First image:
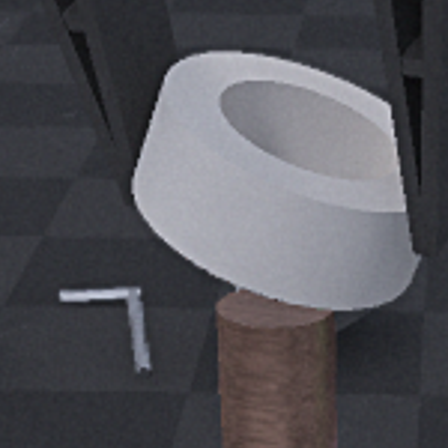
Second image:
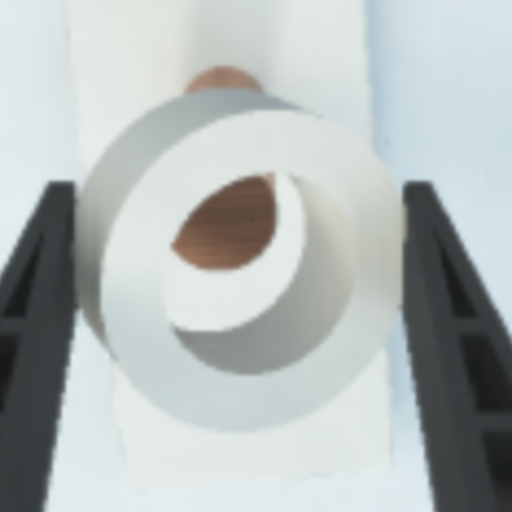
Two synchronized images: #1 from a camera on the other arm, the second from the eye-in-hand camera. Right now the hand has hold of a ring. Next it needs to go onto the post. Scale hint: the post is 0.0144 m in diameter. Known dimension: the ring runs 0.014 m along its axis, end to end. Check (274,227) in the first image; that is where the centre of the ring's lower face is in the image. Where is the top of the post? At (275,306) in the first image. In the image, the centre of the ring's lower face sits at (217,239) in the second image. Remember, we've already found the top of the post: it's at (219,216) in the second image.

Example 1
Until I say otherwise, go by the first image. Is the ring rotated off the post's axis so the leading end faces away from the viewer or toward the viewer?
away
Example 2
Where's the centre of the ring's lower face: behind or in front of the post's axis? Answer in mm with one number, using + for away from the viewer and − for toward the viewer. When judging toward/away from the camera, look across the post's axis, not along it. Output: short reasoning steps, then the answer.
The first image: leading end at (274,227), post at (275,306)
The second image: leading end at (217,239), post at (219,216)
Let g be the gap along the axis, d the offset away from the first image's camera, and s the offset to the right in the first image
s ≈ 0.1 mm
In the first image it looks 9.4 mm out along the axis: 0.93 g + 0.36 d = 9.4
In the second image it looks 2.7 mm out along the axis: 0.3 g - 0.8 d - 0.51 s = 2.7
Solving: g = 10.0 mm, d = 0.3 mm
=> +0.3
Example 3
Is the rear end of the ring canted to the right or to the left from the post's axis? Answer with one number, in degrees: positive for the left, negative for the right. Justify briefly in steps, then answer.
Leading end at (274,227)
10 mm back along its center line: (300,155)
If it were straight, that would be at (271,145)
The difference has a component of 28.3 px to the right
At about 8.55 px/mm, that's 28.3 / 8.55 = 3.3 mm
Its rear end leans asin(3.3 / 10) = 19° that way, so its leading end points to the left
=> -19
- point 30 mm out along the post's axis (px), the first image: (268,61)
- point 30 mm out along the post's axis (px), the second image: (214,309)
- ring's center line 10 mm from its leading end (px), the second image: (250,265)
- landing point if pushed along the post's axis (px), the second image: (218,213)
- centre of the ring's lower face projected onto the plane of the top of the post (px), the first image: (276,305)
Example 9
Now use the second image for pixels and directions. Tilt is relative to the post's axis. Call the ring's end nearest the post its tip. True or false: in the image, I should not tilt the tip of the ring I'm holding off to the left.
True
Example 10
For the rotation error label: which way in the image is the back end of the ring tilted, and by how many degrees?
Right, 21°
